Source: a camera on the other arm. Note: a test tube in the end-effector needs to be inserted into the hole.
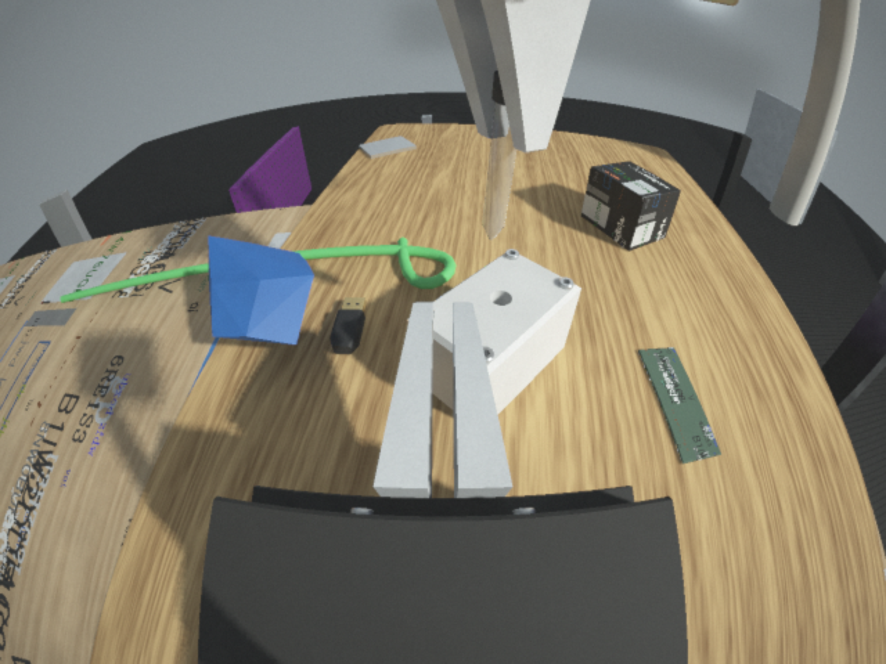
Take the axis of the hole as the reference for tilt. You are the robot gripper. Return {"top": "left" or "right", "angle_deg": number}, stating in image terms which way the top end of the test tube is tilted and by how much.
{"top": "right", "angle_deg": 4}
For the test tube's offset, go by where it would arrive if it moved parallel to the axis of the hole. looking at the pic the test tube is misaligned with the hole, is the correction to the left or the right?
to the right
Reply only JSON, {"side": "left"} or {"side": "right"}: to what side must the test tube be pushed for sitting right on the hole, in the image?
{"side": "right"}
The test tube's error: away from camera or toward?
Away from the camera.
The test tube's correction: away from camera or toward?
Toward the camera.
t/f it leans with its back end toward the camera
true
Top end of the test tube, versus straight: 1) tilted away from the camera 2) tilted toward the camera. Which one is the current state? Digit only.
2
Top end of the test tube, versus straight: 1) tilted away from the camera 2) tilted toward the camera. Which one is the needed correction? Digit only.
1
